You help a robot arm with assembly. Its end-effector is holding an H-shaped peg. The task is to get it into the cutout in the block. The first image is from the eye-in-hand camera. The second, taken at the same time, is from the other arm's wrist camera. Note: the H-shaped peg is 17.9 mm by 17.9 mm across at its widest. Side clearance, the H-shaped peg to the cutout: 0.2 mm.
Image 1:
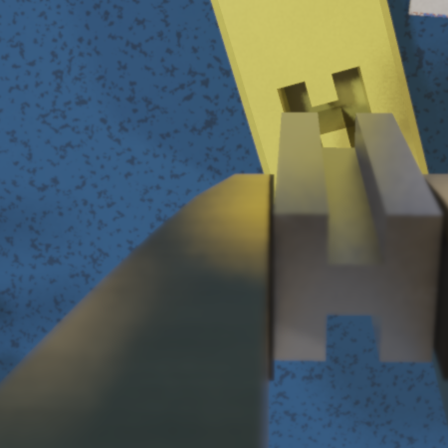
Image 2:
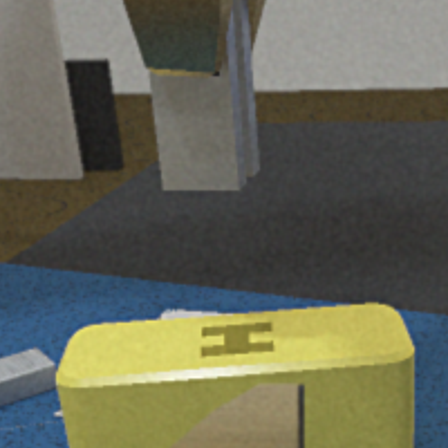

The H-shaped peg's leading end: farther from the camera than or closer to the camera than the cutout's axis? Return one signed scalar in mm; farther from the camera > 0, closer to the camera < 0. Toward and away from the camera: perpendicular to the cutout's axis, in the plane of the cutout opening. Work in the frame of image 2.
0.0

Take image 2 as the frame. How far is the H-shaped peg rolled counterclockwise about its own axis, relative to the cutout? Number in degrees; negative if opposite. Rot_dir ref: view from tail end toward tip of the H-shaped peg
-16

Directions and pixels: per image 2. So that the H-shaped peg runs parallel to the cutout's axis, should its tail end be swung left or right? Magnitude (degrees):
0 deg

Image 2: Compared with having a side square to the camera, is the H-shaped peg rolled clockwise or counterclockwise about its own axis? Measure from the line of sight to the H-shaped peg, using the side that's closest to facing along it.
Clockwise
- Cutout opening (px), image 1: x=328, y=117
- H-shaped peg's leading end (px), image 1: x=335, y=165
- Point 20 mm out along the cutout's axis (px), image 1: x=333, y=142
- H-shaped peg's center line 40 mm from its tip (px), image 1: x=351, y=270
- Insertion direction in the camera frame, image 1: [0.02, -0.31, 0.95]
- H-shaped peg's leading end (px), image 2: x=212, y=179
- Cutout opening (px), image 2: x=237, y=338
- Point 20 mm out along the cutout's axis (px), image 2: x=229, y=263
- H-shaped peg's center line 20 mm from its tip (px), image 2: x=204, y=90
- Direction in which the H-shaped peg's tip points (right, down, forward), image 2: [0.05, 0.89, 0.46]
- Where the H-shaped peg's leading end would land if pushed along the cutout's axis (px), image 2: x=228, y=339
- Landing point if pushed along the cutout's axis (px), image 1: x=326, y=108

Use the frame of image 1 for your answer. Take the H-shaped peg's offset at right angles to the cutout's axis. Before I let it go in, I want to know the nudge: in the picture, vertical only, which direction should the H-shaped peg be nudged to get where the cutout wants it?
Down

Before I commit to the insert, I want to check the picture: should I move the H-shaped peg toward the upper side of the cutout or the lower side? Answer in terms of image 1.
Move it toward the lower side in the picture.
